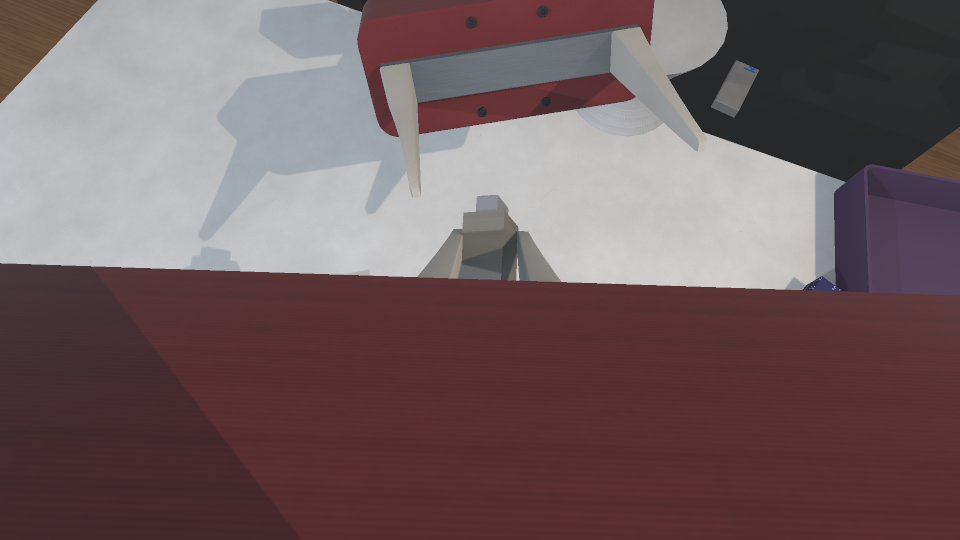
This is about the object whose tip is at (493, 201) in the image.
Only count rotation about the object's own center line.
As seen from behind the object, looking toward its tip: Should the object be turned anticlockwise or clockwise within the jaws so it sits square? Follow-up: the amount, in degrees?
18.0° clockwise

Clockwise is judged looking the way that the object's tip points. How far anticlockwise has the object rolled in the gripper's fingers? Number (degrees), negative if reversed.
18.0

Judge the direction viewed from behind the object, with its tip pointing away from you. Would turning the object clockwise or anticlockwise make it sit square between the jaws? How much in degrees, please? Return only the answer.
18.0° clockwise
